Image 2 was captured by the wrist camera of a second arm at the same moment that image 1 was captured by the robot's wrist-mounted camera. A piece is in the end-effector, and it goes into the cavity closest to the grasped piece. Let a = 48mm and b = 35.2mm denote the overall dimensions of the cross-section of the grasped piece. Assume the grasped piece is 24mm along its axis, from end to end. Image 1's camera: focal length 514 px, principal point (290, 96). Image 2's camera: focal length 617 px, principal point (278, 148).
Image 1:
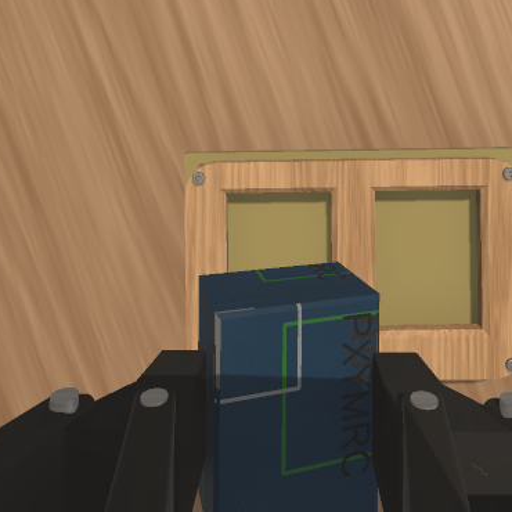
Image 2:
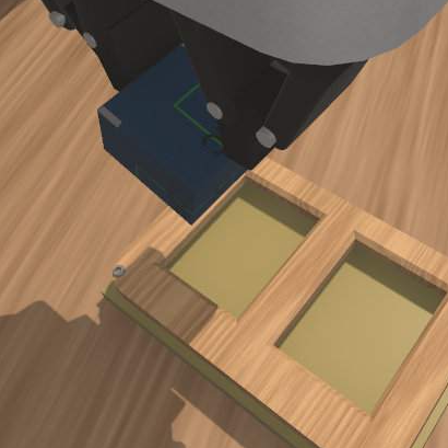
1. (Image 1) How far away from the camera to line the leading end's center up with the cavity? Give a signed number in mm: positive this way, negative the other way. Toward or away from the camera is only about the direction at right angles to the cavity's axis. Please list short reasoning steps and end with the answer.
Image 1: leading end at (269, 364), cavity at (279, 263)
Image 2: leading end at (203, 136), cavity at (240, 238)
Let g be the gap along the axis, d the offset away from image 1's camera, and s the offset to the right in image 1
s ≈ -0.5 mm
In image 1 it looks 23.7 mm out along the axis: 0.31 g + 0.95 d = 23.7
In image 2 it looks 33.0 mm out along the axis: 0.54 g - 0.45 d - 0.71 s = 33.0
Solving: g = 63.9 mm, d = 4.1 mm
Answer: -4.1

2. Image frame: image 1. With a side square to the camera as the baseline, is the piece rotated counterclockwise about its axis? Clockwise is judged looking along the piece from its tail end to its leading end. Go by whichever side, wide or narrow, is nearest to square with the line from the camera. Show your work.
Across its leading end, its midline runs from (201, 375) to (332, 354)
Square to the camera, that would run from (209, 407) to (325, 325)
So it's rolled about 28° clockwise
Answer: No

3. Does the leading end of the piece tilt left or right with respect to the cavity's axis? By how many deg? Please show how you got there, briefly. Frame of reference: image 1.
Leading end at (269, 364)
20 mm back along its center line: (295, 412)
If it were straight, that would be at (265, 415)
The difference has a component of 30.1 px right
At about 4.82 px/mm, that's 30.1 / 4.82 = 6.2 mm
Its tail end leans asin(6.2 / 20) = 18° that way, so its leading end points left
Answer: 18° left

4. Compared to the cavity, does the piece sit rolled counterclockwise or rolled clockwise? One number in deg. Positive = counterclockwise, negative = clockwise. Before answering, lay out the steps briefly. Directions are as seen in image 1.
Across its leading end, its midline runs from (201, 375) to (332, 354)
Matched to the cavity, that would run from (201, 377) to (332, 353)
So it's rolled about 1° clockwise
Answer: -1

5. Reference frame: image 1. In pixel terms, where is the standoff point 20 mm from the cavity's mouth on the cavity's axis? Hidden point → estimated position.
(277, 283)

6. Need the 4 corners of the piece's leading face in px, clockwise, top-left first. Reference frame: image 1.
(202, 277), (333, 264), (331, 445), (200, 473)

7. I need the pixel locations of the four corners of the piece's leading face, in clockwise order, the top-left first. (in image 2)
(108, 150), (213, 62), (290, 124), (191, 222)

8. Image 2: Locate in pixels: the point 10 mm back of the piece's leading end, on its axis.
(204, 120)

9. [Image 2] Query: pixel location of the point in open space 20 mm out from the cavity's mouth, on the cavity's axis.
(233, 209)

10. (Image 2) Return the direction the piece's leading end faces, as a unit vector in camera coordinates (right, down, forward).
[-0.16, 0.47, 0.87]

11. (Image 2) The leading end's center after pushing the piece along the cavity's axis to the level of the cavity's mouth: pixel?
(232, 244)

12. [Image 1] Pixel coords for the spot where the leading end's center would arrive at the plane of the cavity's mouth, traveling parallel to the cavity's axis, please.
(277, 275)

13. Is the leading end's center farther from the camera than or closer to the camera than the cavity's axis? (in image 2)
Closer

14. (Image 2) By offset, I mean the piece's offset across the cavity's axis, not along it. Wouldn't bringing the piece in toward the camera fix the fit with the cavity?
No
